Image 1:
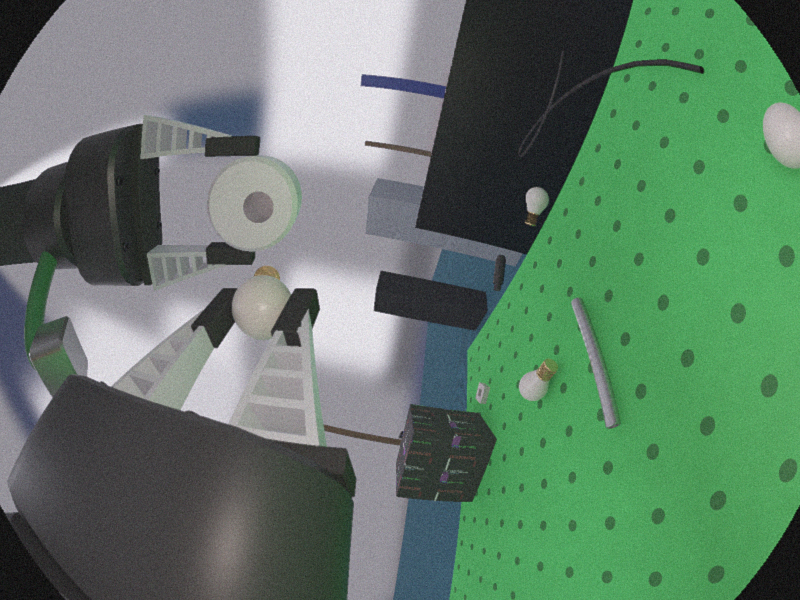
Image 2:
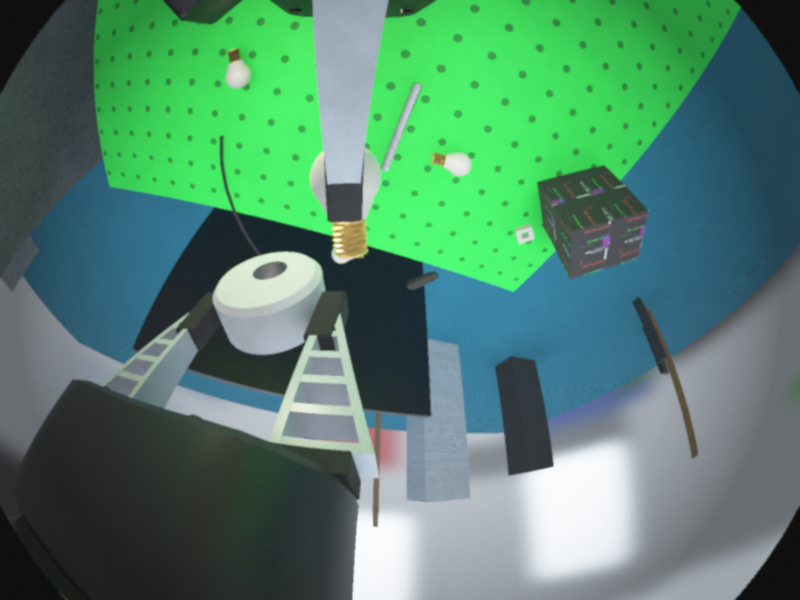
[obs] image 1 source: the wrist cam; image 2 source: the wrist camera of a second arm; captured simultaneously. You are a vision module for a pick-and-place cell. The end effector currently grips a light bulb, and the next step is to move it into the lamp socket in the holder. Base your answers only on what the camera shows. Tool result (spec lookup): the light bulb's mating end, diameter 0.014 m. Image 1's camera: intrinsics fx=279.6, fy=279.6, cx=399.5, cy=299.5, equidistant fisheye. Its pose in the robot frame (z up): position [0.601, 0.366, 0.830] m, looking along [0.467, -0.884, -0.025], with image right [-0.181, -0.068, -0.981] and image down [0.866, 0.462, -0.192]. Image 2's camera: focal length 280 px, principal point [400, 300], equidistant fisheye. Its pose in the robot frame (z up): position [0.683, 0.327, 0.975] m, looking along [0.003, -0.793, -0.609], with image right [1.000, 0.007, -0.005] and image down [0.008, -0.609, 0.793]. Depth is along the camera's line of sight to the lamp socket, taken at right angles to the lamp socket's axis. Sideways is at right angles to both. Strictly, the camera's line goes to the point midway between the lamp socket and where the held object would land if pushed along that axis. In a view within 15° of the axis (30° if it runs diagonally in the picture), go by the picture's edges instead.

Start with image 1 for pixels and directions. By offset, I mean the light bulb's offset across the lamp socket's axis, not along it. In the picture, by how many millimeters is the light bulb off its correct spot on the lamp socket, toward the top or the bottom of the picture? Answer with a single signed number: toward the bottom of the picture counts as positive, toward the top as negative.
+35 mm
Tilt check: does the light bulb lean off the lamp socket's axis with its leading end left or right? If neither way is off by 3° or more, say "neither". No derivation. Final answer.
Left
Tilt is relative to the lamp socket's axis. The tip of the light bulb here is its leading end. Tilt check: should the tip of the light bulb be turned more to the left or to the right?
right
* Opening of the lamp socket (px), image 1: [258, 207]
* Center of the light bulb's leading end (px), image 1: [266, 277]
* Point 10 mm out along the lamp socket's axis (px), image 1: [252, 211]
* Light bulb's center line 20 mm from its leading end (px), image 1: [264, 296]
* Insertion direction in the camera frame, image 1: [-0.22, -0.50, 0.84]
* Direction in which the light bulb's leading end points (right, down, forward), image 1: [-0.36, -0.47, 0.80]
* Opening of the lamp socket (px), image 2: [269, 270]
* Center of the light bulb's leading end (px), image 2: [351, 253]
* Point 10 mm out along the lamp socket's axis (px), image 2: [264, 248]
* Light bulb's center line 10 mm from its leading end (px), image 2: [349, 228]
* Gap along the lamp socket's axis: 4 mm
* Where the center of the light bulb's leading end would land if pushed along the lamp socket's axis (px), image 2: [351, 262]
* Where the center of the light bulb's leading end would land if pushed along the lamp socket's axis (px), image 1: [268, 274]
